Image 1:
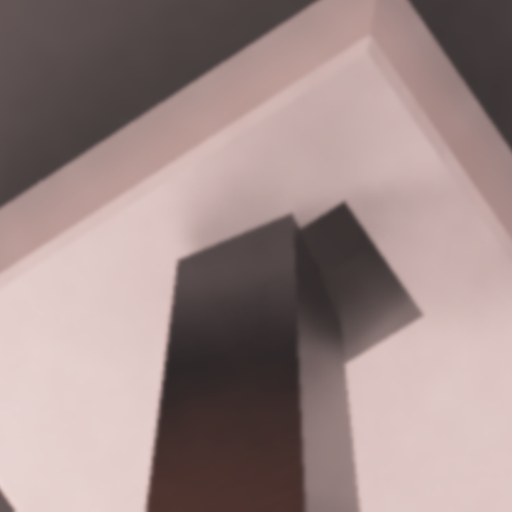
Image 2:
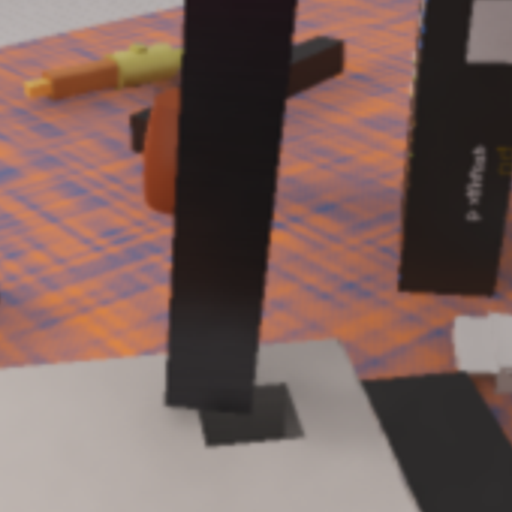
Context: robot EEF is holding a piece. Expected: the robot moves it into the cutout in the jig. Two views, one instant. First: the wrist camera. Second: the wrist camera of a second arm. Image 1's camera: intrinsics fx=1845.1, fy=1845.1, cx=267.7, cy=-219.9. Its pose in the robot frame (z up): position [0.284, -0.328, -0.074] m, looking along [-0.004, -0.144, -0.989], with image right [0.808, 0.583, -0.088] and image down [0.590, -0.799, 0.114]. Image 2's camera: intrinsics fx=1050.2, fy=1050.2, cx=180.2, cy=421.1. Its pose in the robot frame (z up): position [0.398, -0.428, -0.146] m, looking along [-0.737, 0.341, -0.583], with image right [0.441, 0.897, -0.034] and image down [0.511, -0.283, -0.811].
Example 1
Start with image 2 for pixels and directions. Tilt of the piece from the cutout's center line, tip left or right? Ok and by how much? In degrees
left, 5°

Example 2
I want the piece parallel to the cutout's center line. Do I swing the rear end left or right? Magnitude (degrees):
left, 5°

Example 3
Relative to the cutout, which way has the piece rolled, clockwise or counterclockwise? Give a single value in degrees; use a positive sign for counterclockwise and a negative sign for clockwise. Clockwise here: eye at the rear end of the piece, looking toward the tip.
-12

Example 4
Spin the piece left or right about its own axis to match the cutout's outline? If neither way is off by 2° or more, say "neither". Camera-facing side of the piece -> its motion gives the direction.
right

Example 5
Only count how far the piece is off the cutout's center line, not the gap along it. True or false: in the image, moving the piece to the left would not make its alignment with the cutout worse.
False

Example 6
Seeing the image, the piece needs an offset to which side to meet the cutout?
The right

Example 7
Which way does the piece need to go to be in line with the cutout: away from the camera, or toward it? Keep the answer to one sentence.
It needs to go toward the camera.

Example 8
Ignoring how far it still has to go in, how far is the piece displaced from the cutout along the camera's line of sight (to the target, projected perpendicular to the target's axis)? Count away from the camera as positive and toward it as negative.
+3.1 mm

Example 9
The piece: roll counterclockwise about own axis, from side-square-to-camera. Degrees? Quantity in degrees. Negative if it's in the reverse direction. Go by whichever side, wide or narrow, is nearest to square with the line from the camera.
-1

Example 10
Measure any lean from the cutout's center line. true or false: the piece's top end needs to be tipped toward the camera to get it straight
false
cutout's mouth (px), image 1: (326, 294)
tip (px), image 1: (259, 291)
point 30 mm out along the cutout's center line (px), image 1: (299, 476)
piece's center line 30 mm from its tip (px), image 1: (257, 473)
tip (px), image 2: (210, 385)
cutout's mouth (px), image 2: (247, 413)
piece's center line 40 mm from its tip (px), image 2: (238, 42)
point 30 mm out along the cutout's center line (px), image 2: (248, 168)
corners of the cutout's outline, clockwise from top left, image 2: (193, 391), (286, 382), (305, 438), (205, 447)
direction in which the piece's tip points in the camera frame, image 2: [-0.05, 0.79, 0.61]
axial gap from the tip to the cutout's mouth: 2.0 mm
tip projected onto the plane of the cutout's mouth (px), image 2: (210, 399)
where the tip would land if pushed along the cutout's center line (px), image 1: (261, 282)

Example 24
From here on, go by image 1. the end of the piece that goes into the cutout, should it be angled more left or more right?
right
